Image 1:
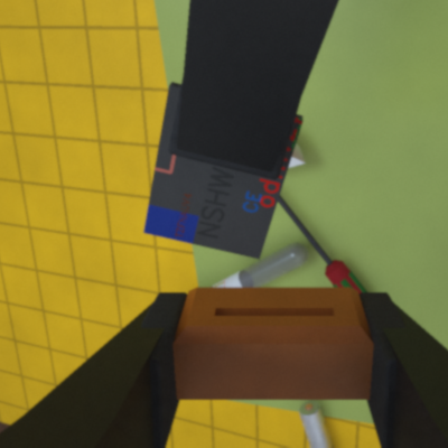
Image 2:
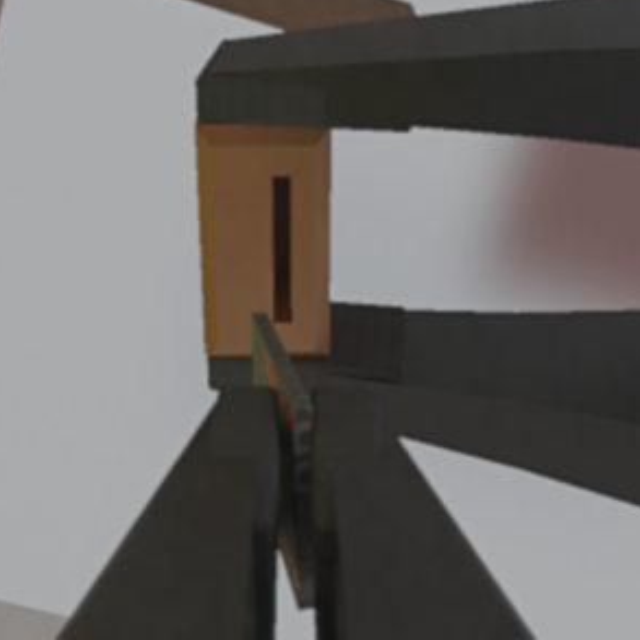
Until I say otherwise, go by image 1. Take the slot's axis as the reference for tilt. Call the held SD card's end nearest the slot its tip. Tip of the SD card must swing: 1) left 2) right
2

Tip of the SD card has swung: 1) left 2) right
1

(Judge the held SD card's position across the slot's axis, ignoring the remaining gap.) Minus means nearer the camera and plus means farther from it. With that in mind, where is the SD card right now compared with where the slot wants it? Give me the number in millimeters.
+4.0 mm

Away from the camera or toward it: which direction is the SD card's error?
Away from the camera.

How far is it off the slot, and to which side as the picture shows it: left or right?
14.5 mm to the left

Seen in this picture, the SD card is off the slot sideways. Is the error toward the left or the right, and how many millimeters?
Toward the left, 14.5 mm

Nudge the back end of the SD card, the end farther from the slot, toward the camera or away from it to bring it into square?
Away from it
